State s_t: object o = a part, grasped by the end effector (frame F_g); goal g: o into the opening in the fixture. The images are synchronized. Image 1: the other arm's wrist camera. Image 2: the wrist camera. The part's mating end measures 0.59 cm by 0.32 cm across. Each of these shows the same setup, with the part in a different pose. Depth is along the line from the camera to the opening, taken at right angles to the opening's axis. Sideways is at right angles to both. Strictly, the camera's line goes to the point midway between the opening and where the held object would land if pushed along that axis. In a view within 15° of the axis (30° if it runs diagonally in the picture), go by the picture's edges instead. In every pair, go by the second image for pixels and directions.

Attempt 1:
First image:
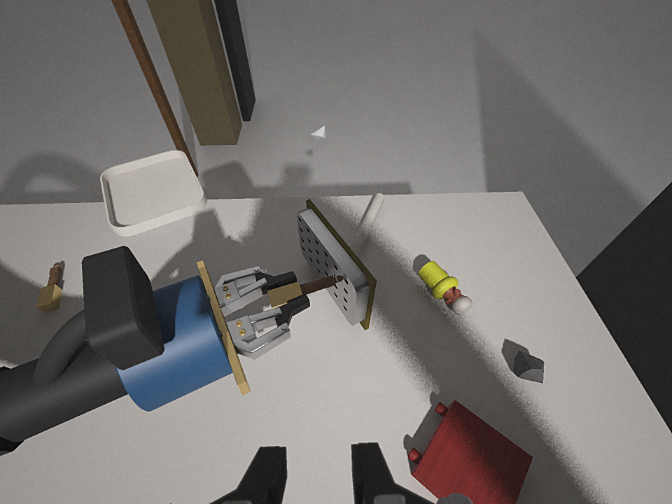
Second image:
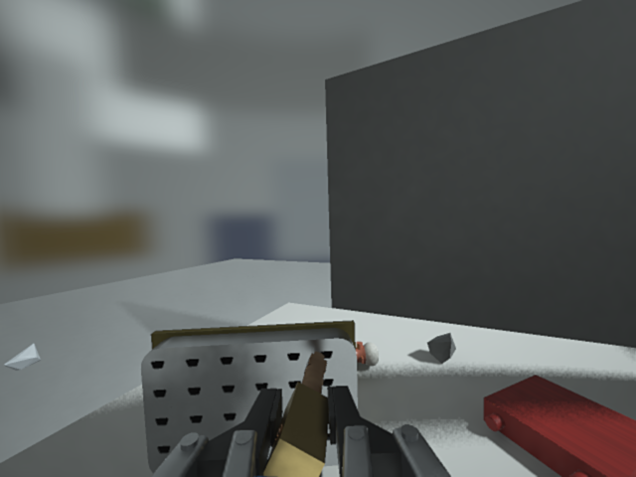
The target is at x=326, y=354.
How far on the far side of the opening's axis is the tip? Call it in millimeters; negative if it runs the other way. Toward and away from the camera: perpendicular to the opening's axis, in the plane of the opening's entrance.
-1.6
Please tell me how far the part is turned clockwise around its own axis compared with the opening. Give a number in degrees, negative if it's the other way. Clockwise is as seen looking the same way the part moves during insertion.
27
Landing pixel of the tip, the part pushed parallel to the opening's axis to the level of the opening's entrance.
x=318, y=353
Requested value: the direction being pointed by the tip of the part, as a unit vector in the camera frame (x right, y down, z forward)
[0.11, -0.03, 0.99]

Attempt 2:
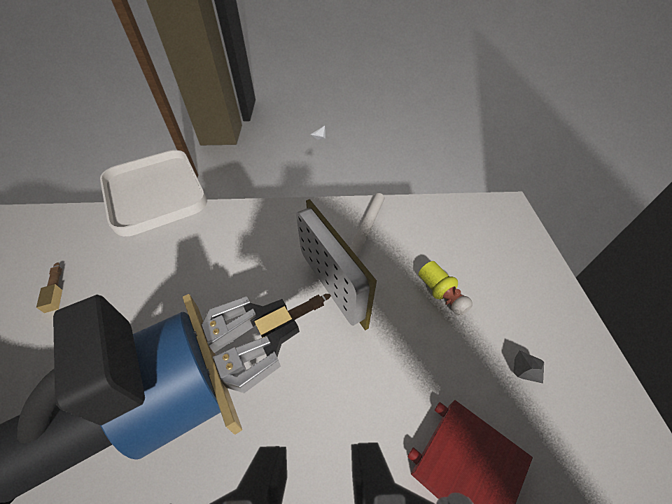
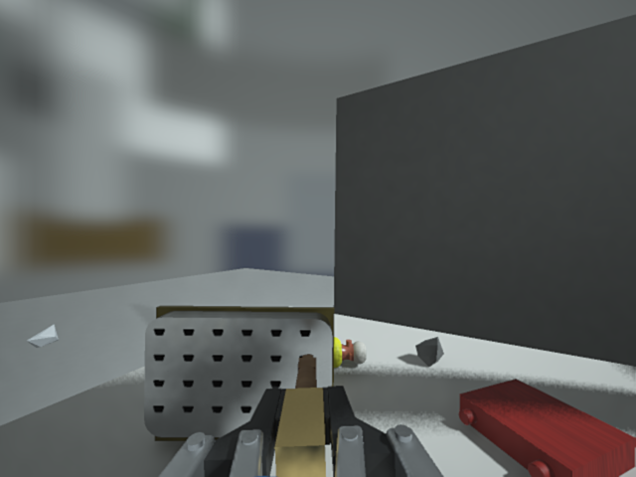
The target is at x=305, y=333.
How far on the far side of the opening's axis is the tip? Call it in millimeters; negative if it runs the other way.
4.9
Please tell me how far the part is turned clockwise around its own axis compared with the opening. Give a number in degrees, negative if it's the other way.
-3
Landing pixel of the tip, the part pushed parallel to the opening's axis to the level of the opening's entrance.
x=309, y=341
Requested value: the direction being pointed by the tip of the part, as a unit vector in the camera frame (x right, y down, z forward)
[-0.01, 0.00, 1.00]

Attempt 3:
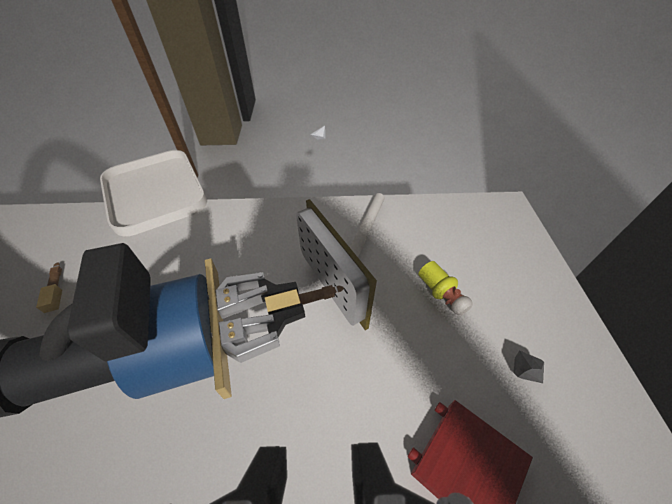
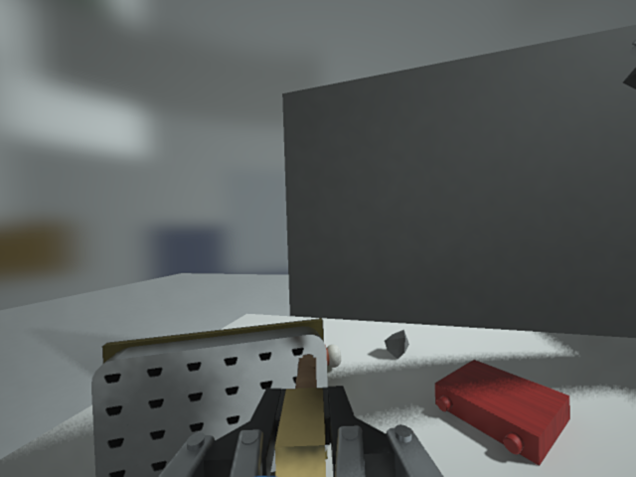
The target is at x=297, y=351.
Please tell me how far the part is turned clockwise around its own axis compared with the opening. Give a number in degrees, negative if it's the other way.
0
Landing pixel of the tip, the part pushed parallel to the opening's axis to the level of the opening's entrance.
x=306, y=350
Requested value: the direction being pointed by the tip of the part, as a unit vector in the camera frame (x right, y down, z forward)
[-0.01, 0.00, 1.00]

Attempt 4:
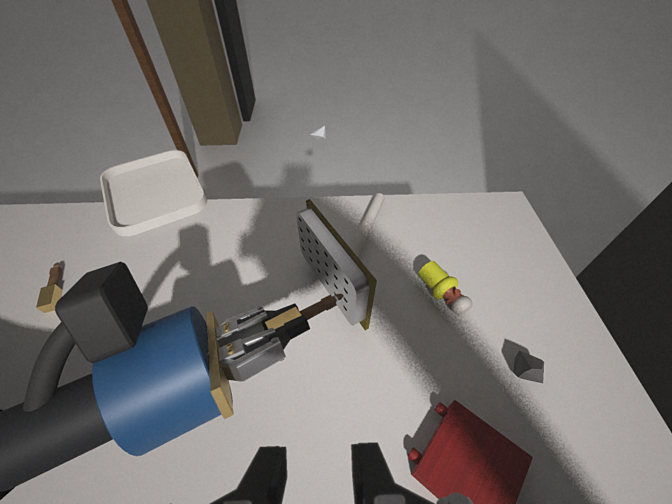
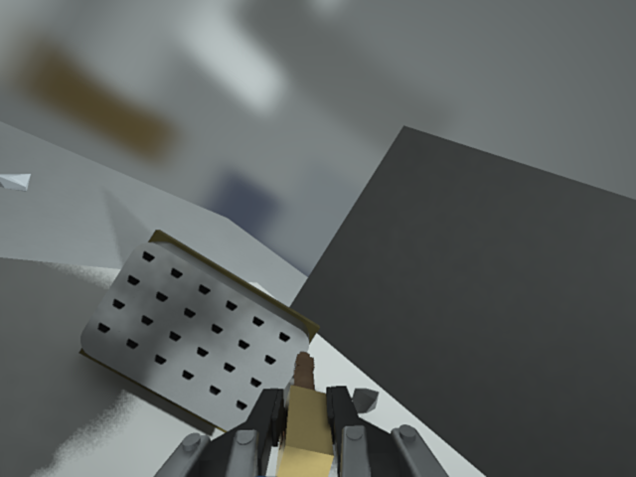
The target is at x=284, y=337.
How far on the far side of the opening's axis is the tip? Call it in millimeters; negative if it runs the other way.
2.8
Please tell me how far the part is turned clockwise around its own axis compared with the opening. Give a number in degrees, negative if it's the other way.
-17
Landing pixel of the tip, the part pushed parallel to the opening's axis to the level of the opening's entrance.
x=304, y=343
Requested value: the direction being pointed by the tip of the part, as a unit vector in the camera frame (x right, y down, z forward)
[-0.06, -0.04, 1.00]

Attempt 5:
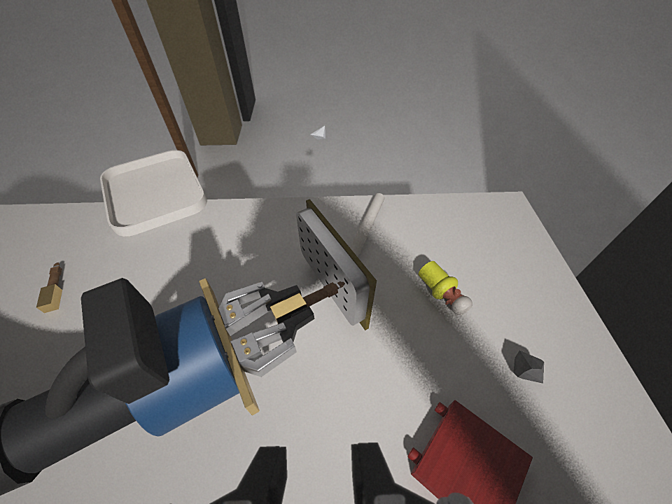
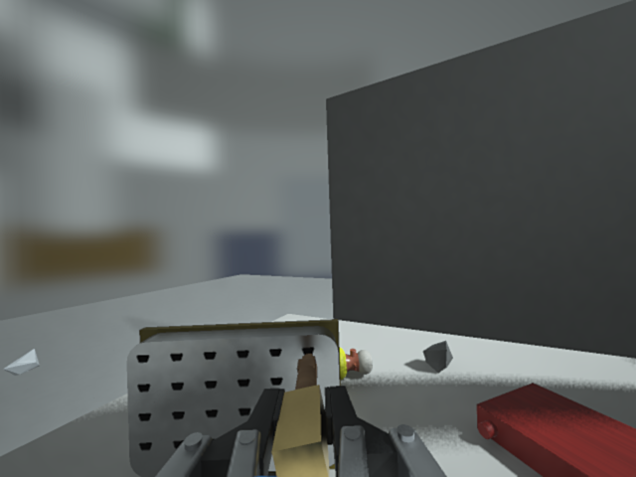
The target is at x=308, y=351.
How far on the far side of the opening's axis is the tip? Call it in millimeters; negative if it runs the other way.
1.4
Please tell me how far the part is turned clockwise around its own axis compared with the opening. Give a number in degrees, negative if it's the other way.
-10
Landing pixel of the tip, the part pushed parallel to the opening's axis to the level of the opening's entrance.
x=308, y=353
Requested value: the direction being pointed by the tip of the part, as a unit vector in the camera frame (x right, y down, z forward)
[-0.01, 0.00, 1.00]

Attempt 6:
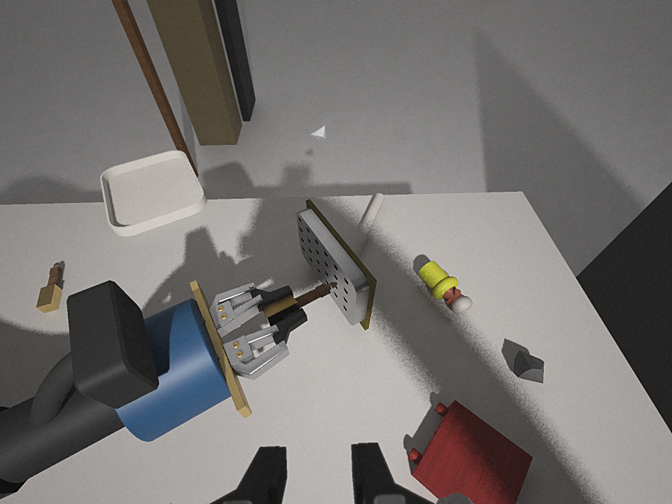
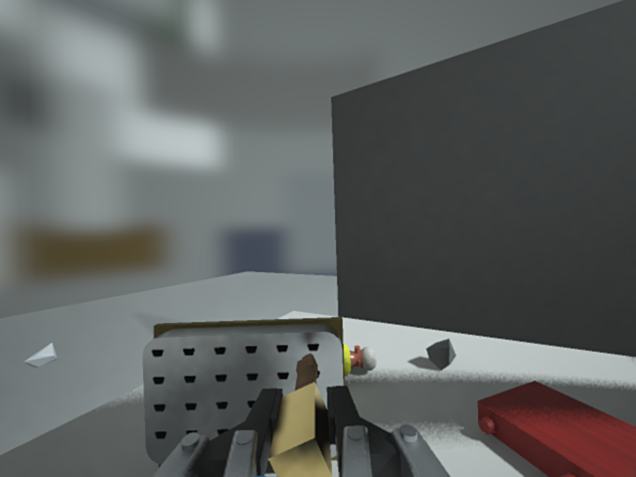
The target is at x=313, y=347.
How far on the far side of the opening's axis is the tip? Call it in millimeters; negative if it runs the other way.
0.8
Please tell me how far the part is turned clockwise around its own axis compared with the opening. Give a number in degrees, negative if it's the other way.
-22
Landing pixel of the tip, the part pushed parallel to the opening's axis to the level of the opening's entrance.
x=308, y=348
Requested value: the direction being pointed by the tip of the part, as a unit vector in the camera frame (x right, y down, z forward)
[-0.01, 0.00, 1.00]
